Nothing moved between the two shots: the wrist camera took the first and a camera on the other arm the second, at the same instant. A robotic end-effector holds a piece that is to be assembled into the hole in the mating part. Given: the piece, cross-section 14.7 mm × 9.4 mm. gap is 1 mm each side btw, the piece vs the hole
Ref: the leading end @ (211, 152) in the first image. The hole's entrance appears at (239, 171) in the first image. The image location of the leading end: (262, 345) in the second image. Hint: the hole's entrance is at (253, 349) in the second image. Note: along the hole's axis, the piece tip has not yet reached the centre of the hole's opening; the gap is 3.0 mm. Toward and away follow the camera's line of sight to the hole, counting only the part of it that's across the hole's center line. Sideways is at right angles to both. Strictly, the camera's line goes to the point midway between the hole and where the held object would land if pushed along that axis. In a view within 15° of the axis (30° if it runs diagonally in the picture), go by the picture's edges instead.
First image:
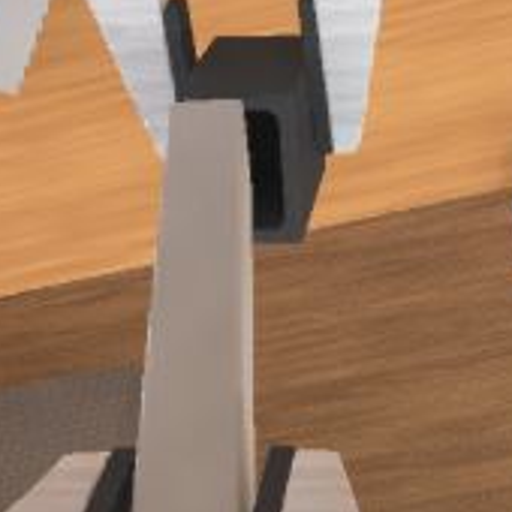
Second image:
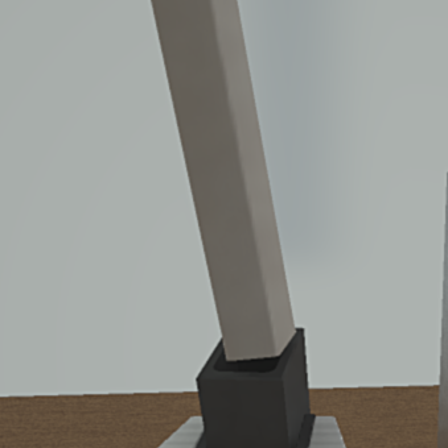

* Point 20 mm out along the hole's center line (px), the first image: (214, 223)

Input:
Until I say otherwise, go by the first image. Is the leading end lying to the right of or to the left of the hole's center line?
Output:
Left

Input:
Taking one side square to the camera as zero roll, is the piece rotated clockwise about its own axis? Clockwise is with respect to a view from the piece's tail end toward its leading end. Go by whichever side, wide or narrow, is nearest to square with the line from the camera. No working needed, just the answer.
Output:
No
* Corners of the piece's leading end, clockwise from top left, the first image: (168, 102), (242, 98), (252, 199), (180, 204)
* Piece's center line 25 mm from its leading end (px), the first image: (207, 248)
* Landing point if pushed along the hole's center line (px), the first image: (214, 145)
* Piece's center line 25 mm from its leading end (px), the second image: (235, 205)
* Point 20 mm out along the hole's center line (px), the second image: (241, 248)
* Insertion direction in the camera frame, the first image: [0.00, -0.41, 0.91]

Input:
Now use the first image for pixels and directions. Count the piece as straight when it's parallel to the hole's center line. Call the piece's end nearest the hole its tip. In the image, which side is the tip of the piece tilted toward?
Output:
Left

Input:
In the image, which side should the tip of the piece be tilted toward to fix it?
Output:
Right
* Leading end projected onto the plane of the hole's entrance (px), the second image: (264, 359)
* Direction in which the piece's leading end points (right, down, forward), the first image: [-0.13, -0.55, 0.83]

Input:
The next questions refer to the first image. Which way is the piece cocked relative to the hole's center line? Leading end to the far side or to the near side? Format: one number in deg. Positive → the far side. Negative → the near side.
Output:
-5

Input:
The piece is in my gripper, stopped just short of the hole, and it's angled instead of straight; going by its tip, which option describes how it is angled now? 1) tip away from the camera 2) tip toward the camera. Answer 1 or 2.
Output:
2

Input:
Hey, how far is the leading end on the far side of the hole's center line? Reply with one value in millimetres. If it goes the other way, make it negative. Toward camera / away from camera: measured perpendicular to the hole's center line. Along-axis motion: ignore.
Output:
-1.7

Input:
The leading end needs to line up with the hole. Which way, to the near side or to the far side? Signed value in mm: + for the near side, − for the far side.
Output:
-1.7

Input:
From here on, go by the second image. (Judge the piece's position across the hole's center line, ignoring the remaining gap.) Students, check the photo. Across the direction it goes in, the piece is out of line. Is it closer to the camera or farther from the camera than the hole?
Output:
Closer

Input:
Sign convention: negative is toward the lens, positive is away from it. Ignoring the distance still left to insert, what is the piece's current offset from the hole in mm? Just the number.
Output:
-4.3
